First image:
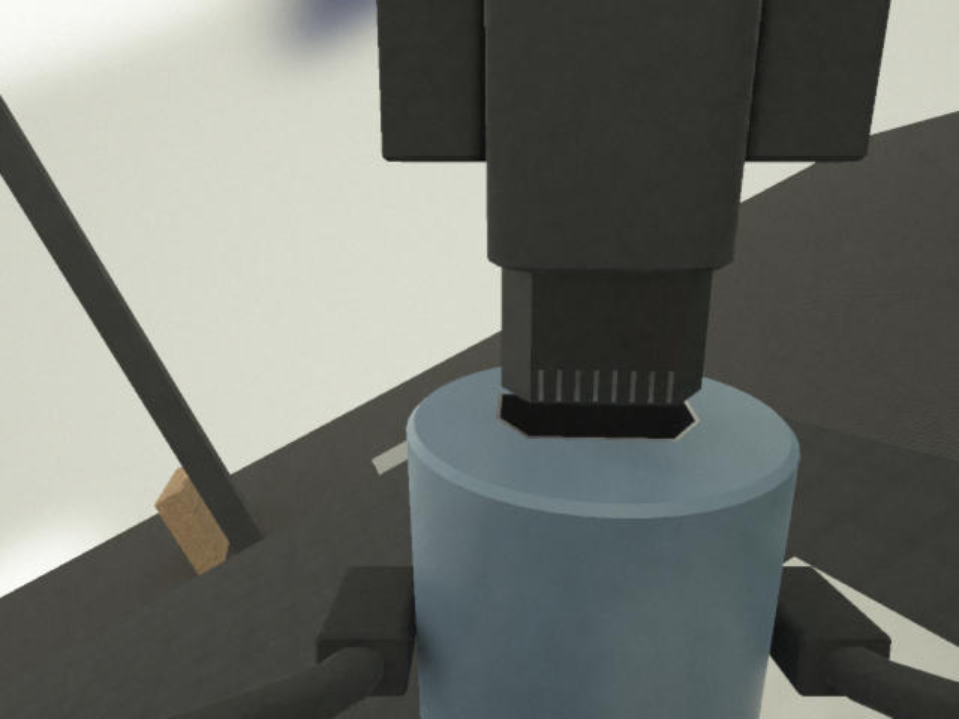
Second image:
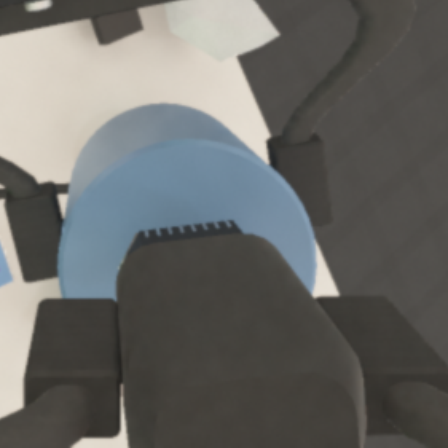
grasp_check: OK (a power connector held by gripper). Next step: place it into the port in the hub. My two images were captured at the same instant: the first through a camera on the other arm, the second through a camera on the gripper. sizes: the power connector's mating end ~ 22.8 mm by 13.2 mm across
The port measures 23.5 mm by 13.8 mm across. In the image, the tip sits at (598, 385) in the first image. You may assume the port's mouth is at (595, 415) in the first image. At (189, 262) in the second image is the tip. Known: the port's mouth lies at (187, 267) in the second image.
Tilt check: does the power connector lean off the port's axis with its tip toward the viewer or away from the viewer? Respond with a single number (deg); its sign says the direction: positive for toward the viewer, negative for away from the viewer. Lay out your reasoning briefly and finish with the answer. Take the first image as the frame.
If it were straight, the power connector would be seen about 71° from end-on
It's seen about 71° from end-on
Its back end leans 71 - 71 = 0°
Answer: 0
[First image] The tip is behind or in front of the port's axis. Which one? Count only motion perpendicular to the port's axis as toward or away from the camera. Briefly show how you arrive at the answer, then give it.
The first image: tip at (598, 385), port at (595, 415)
The second image: tip at (189, 262), port at (187, 267)
Let g be the gap along the axis, d the offset away from the first image's camera, and s the offset to the right in the first image
s ≈ 0.2 mm
In the first image it looks 3.5 mm out along the axis: 0.93 g + 0.37 d = 3.5
In the second image it looks -0.7 mm out along the axis: 0.36 g + 0.89 d - 0.29 s = -0.7
Solving: g = 4.8 mm, d = -2.7 mm
Answer: in front
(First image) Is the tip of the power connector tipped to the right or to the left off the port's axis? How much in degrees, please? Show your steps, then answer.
Tip at (598, 385)
30 mm back along its center line: (612, 110)
If it were straight, that would be at (612, 110)
The difference has a component of 0.0 px to the right
At about 9.9 px/mm, that's 0.0 / 9.9 = 0.0 mm
Its back end leans asin(0.0 / 30) = 0° that way
Answer: 0°
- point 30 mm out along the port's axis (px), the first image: (607, 159)
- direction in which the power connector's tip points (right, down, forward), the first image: [0.01, 0.95, 0.33]
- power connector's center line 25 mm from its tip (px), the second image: (212, 324)
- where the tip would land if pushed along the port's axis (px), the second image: (186, 252)
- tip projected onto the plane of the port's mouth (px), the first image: (597, 423)
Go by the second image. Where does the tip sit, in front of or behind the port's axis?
in front
